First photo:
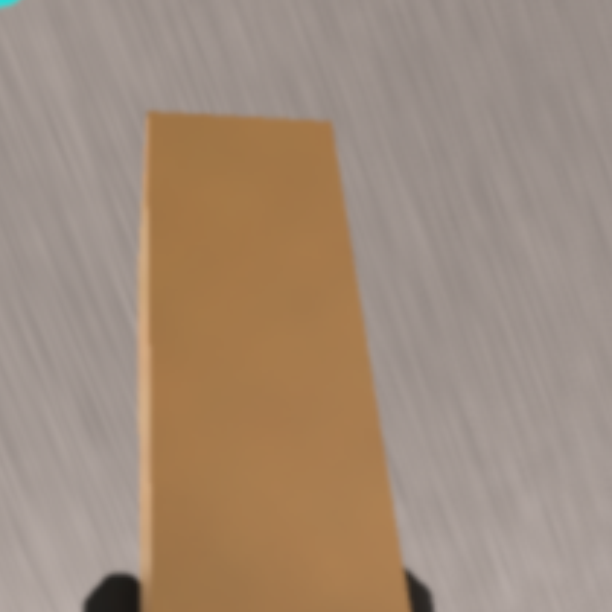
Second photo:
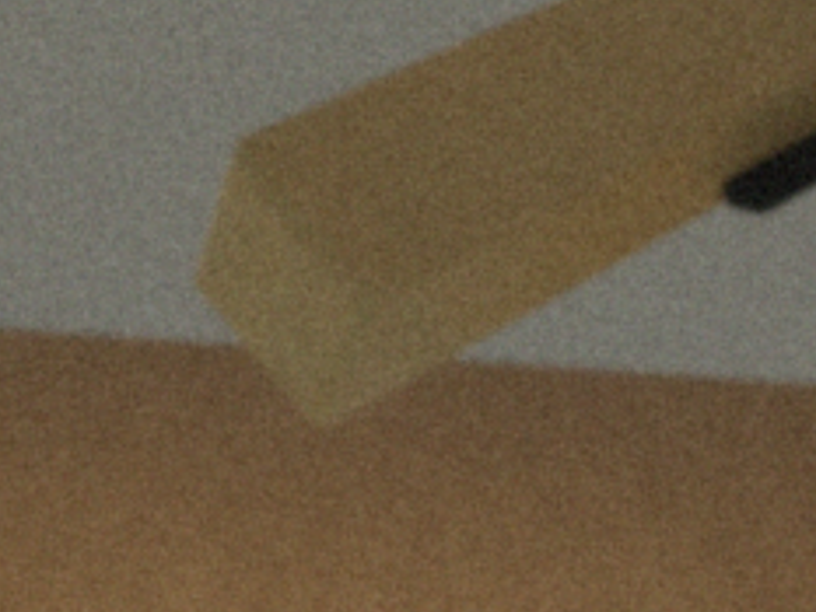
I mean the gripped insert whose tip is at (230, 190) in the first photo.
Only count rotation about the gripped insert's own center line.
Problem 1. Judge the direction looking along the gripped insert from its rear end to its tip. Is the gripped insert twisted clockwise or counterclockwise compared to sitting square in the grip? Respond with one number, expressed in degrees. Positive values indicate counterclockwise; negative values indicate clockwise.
-6

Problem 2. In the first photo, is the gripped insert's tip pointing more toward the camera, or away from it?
away
